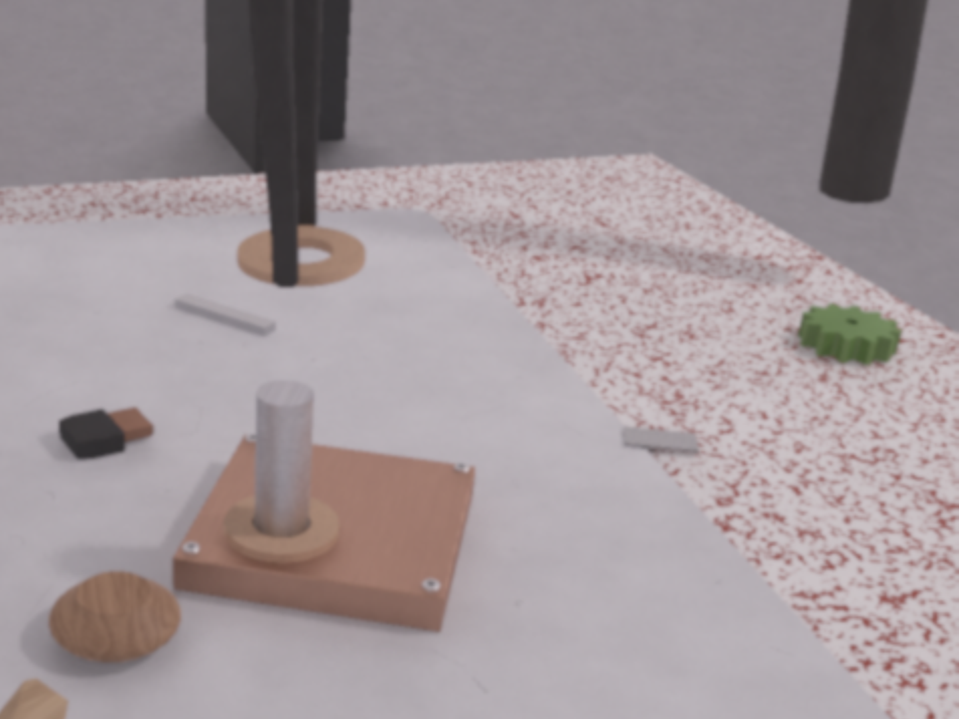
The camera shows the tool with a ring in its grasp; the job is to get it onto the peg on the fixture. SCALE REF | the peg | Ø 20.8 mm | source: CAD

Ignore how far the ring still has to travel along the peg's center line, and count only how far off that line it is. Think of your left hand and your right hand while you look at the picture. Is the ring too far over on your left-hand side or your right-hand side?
It's too far over on the right-hand side.

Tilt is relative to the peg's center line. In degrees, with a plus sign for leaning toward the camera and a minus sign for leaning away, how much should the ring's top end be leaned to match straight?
-2°

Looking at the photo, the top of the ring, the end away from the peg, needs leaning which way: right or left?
right

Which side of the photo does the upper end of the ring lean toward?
The left.
